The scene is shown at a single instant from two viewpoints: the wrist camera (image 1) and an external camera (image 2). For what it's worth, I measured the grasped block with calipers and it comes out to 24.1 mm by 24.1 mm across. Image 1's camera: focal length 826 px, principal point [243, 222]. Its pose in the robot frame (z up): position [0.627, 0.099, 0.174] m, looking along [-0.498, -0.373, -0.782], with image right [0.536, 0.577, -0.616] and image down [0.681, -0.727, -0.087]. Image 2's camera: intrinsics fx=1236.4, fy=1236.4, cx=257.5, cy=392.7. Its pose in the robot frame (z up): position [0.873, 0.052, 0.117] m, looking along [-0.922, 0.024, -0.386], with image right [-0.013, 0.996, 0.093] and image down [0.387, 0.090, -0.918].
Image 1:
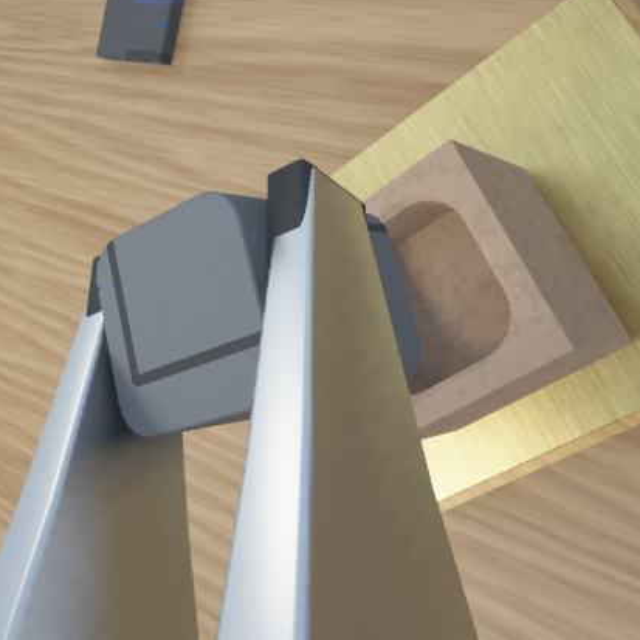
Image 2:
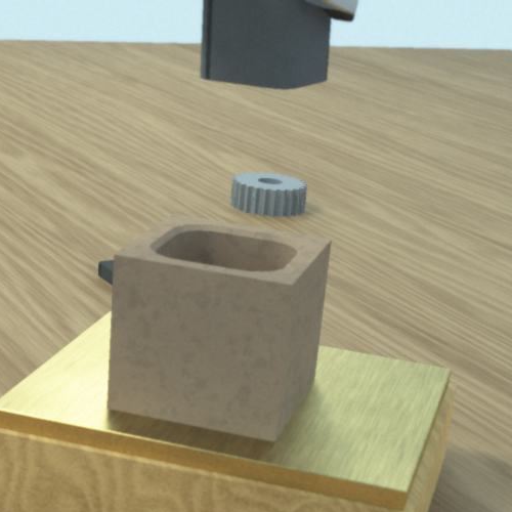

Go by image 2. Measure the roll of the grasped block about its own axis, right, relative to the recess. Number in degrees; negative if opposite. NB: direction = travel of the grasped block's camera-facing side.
-12

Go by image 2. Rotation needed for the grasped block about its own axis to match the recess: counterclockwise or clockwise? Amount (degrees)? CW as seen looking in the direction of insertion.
Counterclockwise, 12 deg

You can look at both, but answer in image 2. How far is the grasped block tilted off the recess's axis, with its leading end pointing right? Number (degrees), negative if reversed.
2

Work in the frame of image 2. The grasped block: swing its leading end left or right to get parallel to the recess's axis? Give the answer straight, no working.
Left

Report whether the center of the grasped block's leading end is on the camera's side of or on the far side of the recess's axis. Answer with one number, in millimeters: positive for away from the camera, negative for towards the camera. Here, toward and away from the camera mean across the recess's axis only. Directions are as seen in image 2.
-8.4

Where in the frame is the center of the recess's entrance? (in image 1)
[410, 298]

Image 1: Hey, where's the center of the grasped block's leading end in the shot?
[332, 312]

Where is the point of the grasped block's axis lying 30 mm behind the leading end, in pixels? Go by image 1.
[184, 316]

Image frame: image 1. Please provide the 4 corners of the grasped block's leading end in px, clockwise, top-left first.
[250, 258], [380, 202], [431, 376], [287, 414]

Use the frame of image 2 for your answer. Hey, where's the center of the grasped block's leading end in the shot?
[264, 78]

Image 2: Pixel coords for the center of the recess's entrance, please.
[228, 246]

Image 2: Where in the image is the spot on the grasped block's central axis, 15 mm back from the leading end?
[267, 10]

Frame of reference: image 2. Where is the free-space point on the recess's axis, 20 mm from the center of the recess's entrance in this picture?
[235, 166]

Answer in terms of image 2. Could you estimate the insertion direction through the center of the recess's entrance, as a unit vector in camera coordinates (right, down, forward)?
[-0.09, 0.92, 0.39]

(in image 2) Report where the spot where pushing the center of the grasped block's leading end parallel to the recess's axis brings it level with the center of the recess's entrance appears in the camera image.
[247, 258]

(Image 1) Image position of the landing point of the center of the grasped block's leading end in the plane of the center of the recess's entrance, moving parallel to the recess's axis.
[457, 312]

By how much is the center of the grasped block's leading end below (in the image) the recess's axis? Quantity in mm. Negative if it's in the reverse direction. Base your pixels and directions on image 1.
2.5

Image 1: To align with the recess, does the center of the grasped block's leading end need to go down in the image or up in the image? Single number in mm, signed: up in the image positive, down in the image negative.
2.5
